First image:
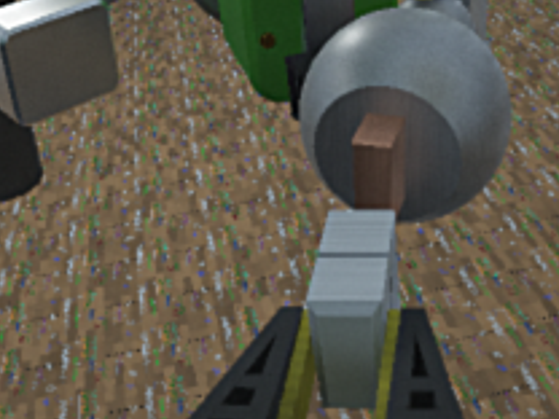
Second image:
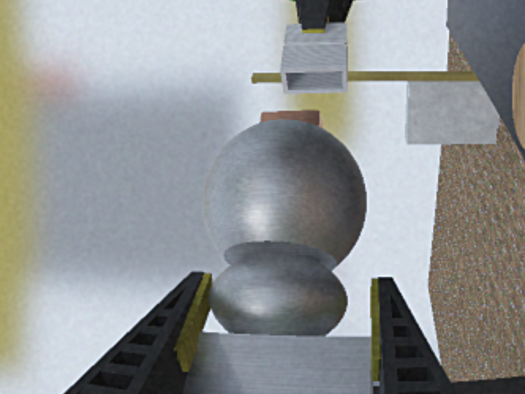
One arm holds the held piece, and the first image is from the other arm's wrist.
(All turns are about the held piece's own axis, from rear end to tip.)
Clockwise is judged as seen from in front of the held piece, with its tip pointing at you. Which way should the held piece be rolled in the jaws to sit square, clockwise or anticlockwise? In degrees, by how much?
Anticlockwise, 3 degrees
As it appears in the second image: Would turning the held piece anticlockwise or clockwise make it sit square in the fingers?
Clockwise
